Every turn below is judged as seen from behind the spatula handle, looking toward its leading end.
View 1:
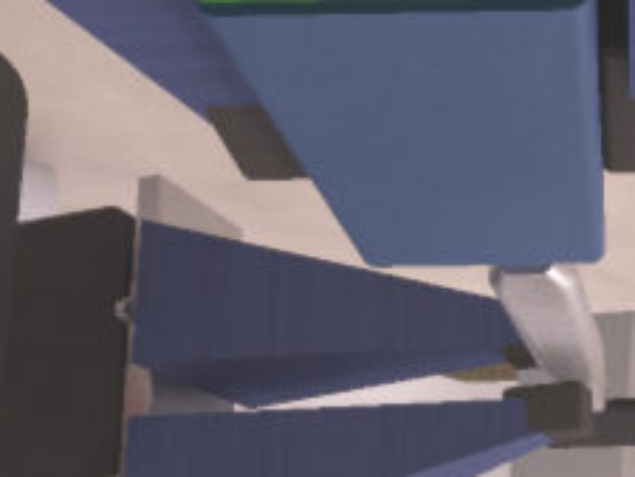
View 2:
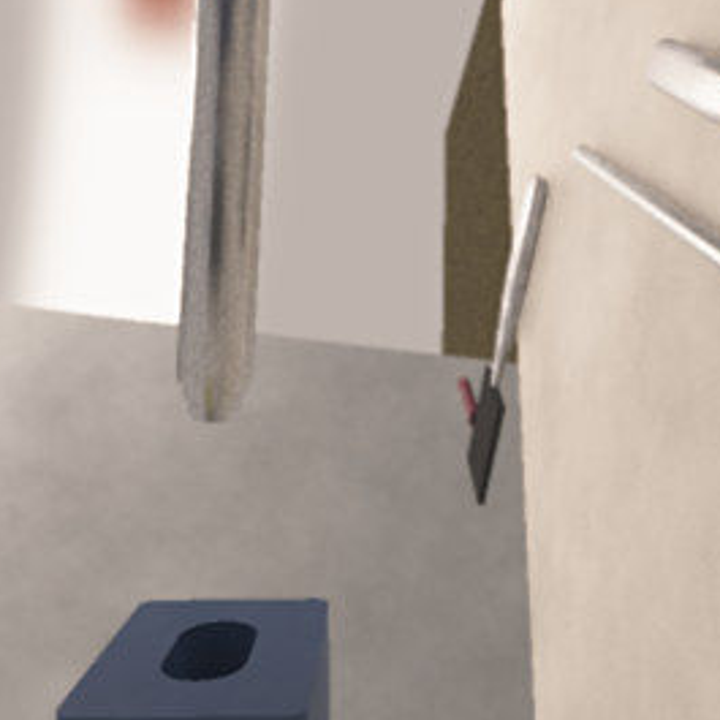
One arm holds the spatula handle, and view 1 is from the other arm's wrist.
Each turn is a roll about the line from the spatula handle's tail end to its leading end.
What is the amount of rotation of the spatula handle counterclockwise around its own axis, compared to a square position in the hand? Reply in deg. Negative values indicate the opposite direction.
0

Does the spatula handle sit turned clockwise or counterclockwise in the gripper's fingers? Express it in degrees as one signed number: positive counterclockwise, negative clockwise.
0
